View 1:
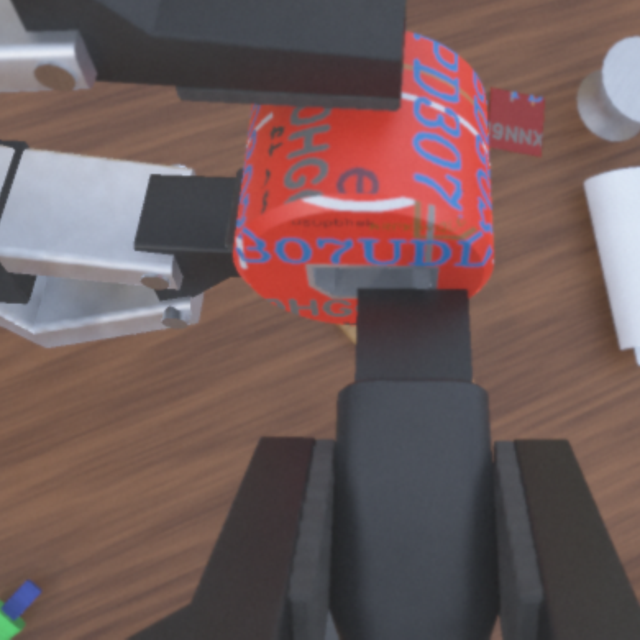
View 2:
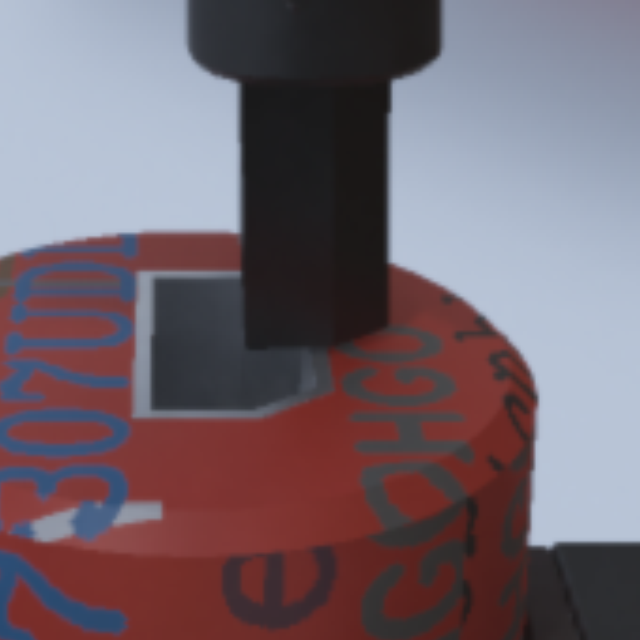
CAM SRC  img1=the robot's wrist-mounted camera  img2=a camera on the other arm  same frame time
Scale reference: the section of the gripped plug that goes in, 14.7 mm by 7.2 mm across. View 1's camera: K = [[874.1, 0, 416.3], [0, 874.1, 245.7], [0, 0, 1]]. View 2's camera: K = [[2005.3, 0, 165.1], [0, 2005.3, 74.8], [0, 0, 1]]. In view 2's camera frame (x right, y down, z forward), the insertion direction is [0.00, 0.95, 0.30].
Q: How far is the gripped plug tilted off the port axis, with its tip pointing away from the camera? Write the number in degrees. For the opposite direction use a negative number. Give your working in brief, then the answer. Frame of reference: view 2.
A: Tip at (311, 291)
10 mm back along its center line: (310, 107)
If it were straight, that would be at (315, 107)
The difference has a component of 0.8 px farther from the camera
At about 6.27 px/mm, that's 0.8 / 6.27 = 0.1 mm
Its back end leans asin(0.1 / 10) = 1° that way, so its tip points closer to the camera
=> -1

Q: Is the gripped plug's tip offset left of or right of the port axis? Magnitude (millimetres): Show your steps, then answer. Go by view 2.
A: Tip at (311, 291), port at (230, 339)
Gap along the axis ≈ 0.3 mm
Pushed straight in, it lands at (310, 296)
Its miss has a component of 79.8 px right
Scale that way ≈ 19.79 px/mm
Offset = 79.8 / 19.79 = 4.0 mm
=> right, 4.0 mm

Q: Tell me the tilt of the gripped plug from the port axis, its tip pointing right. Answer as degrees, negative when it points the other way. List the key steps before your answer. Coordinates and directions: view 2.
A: Tip at (311, 291)
10 mm back along its center line: (310, 107)
If it were straight, that would be at (315, 107)
The difference has a component of 5.2 px left
At about 19.92 px/mm, that's 5.2 / 19.92 = 0.3 mm
Its back end leans asin(0.3 / 10) = 2° that way, so its tip points right
=> 2

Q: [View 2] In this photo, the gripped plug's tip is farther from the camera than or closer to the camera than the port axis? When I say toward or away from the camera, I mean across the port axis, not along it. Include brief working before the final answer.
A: View 2: tip at (311, 291), port at (230, 339)
View 1: tip at (411, 300), port at (373, 282)
Let g be the gap along the axis, d the offset away from view 2's camera, and s the offset to the right in view 2
s ≈ 4.0 mm
In view 2 it looks 2.6 mm out along the axis: 0.91 g + 0.42 d - 0.01 s = 2.6
In view 1 it looks 5.4 mm across the axis (right is positive): 1.0 d - 0.03 s = 5.4
Solving: g = 0.4 mm, d = 5.5 mm
=> farther
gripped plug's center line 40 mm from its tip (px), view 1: (414, 616)
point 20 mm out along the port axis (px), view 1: (368, 429)
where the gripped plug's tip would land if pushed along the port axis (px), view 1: (411, 298)

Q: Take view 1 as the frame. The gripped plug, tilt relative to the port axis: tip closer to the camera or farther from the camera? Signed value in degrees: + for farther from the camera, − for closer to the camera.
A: 1
